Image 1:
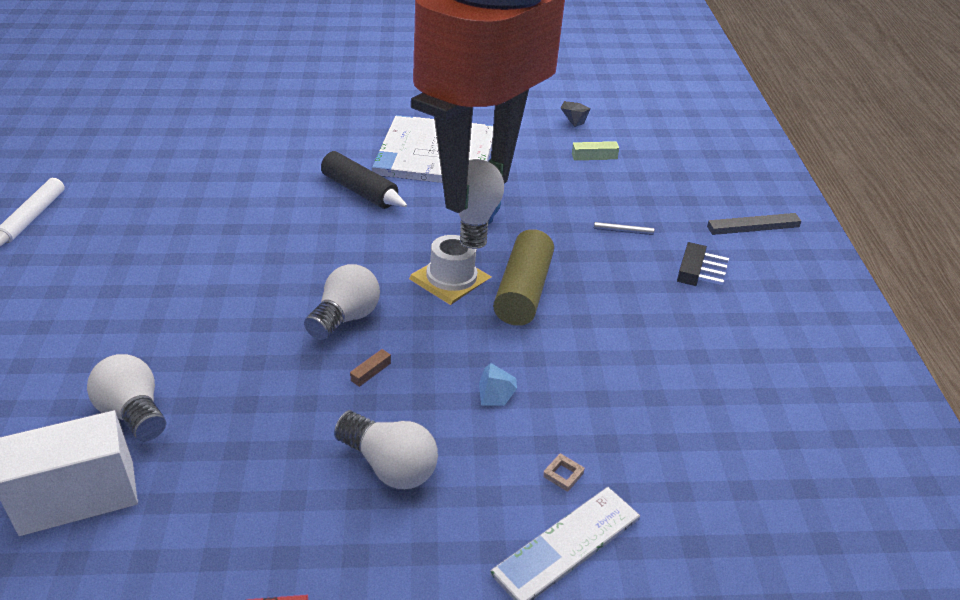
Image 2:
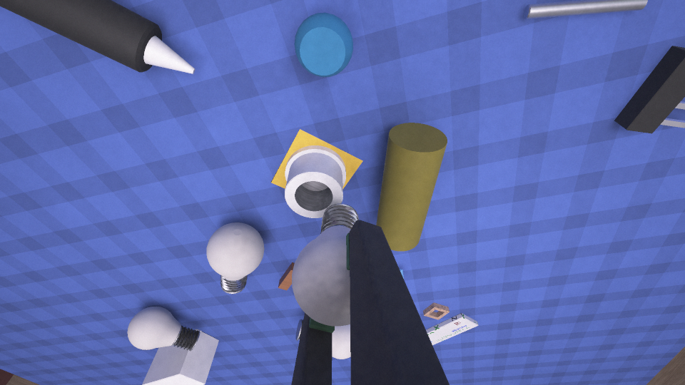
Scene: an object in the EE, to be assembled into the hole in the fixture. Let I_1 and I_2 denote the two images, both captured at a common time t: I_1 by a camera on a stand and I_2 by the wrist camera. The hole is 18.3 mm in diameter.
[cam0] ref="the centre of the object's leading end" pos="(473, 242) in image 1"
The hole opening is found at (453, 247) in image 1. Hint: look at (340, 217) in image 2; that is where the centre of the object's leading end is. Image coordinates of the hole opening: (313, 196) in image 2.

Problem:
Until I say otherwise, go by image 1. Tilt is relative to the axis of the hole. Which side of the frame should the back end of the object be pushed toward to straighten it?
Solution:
Right
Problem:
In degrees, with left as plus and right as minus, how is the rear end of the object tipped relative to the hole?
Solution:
+2°
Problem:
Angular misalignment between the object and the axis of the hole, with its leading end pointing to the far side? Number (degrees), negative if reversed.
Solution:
-5
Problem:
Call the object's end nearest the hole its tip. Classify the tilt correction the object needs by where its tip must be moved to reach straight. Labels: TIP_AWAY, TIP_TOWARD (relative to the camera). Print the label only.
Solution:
TIP_AWAY
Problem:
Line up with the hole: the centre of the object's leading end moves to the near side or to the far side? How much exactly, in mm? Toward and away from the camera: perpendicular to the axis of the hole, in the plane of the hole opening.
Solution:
far side, 7 mm
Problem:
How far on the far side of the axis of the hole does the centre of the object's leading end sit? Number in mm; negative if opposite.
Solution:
-7
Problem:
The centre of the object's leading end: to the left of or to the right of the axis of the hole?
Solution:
right
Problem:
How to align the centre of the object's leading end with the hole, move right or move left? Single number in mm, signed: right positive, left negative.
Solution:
-12
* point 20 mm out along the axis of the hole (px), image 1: (455, 219)
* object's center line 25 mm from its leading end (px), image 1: (475, 205)
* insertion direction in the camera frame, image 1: [-0.08, 0.79, 0.61]
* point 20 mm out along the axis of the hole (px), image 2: (311, 225)
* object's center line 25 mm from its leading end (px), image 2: (338, 255)
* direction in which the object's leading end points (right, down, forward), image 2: [0.03, -0.55, 0.84]
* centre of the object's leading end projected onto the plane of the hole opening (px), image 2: (340, 204)
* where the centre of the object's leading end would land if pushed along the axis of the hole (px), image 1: (472, 255)
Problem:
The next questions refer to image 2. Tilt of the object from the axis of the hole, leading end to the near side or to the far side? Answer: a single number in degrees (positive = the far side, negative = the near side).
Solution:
+4
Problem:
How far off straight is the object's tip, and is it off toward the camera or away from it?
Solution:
4°, away from the camera
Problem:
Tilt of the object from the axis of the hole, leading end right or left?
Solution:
right
